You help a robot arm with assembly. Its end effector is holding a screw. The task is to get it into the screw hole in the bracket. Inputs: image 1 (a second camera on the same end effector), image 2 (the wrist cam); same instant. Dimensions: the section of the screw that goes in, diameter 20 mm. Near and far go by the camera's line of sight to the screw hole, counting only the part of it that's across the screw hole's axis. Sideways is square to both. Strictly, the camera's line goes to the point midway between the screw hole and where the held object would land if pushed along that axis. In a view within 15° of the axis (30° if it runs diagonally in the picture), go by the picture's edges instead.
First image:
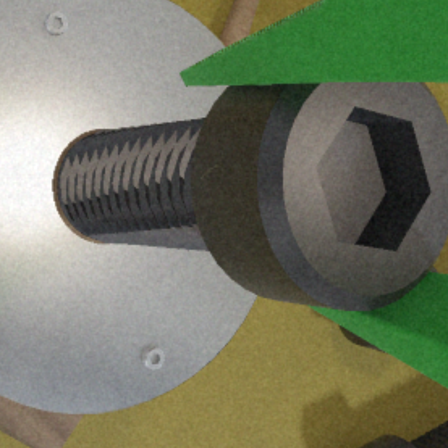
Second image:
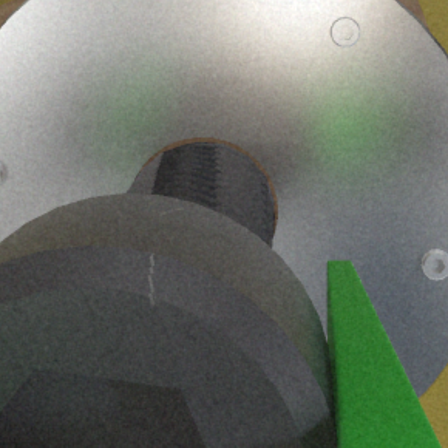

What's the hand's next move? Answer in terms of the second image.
It's lined up and straight, so guide it straight in.
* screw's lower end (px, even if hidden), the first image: (106, 186)
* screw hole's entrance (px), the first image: (105, 186)
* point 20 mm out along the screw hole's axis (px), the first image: (162, 184)
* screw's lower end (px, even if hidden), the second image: (203, 211)
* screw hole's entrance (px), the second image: (203, 211)
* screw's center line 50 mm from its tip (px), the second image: (142, 369)
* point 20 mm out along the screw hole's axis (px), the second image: (185, 256)
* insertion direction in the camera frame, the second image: [0.00, -0.12, 0.99]
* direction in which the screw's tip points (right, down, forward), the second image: [0.00, -0.12, 0.99]
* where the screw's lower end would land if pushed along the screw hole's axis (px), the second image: (203, 211)
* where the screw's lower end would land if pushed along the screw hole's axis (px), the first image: (105, 186)

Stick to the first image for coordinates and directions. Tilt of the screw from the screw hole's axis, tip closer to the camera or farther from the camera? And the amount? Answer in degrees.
0°
